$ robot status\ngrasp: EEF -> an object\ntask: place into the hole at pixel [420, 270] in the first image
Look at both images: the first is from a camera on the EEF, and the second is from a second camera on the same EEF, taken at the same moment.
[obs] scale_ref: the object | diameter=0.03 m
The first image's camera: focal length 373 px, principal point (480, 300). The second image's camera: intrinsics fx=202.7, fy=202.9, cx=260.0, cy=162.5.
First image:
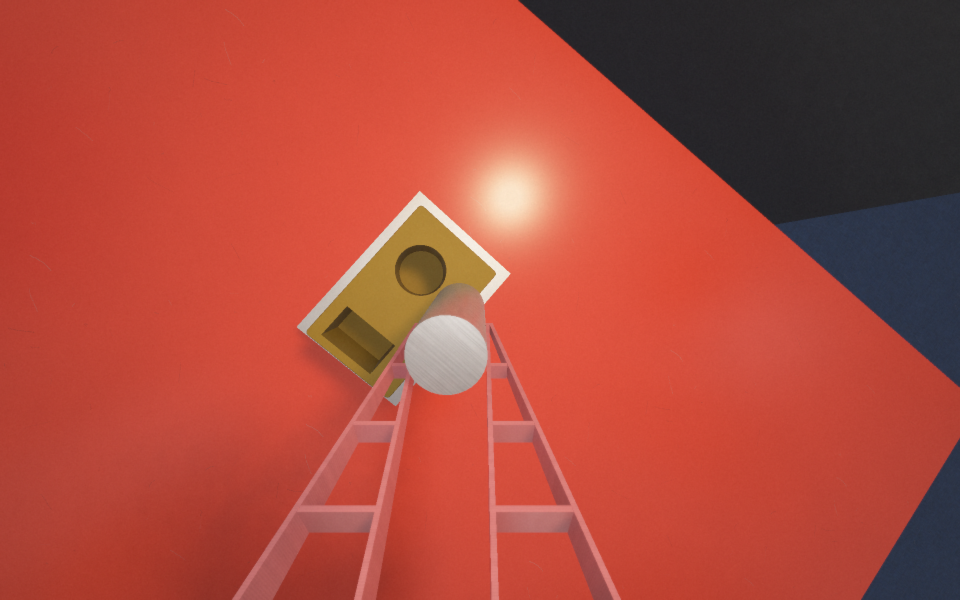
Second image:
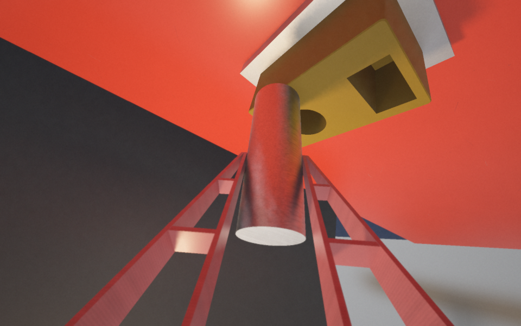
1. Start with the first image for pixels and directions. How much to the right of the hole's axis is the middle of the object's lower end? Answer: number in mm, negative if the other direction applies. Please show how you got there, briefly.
Leading end at (459, 308), hole at (420, 270)
Gap along the axis ≈ 4.8 mm
Pushed straight in, it lands at (458, 307)
Its miss has a component of 37.5 px to the right
Scale that way ≈ 1.68 px/mm
Offset = 37.5 / 1.68 = 22.3 mm
=> 22.3
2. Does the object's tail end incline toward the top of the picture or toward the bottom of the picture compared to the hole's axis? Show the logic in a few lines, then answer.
Leading end at (459, 308)
50 mm back along its center line: (453, 329)
If it were straight, that would be at (469, 314)
The difference has a component of 14.8 px toward the bottom of the picture
At about 2.17 px/mm, that's 14.8 / 2.17 = 6.8 mm
Its tail end leans asin(6.8 / 50) = 8° that way, so its leading end points toward the top of the picture
=> down
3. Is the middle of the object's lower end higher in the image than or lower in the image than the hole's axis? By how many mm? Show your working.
Leading end at (459, 308), hole at (420, 270)
Gap along the axis ≈ 4.8 mm
Pushed straight in, it lands at (458, 307)
Its miss has a component of 37.3 px toward the bottom of the picture
Scale that way ≈ 1.67 px/mm
Offset = 37.3 / 1.67 = 22.3 mm
=> lower, 22.3 mm
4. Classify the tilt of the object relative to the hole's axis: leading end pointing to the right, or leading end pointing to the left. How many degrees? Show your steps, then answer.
Leading end at (459, 308)
50 mm back along its center line: (453, 329)
If it were straight, that would be at (469, 314)
The difference has a component of 15.6 px to the left
At about 2.17 px/mm, that's 15.6 / 2.17 = 7.2 mm
Its tail end leans asin(7.2 / 50) = 8° that way, so its leading end points to the right
=> right, 8 degrees
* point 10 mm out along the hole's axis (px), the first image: (420, 269)
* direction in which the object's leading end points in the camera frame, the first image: [0.00, -0.17, 0.98]
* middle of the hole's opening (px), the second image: (305, 123)
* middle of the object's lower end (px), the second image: (277, 102)
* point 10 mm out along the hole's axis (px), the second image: (304, 133)
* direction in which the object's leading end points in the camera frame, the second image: [0.08, -0.83, 0.56]
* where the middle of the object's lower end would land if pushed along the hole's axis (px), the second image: (278, 97)
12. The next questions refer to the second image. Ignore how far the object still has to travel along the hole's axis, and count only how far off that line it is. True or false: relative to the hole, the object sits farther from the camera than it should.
False
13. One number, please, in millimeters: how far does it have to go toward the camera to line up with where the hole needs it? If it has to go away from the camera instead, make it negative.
-21.9 mm
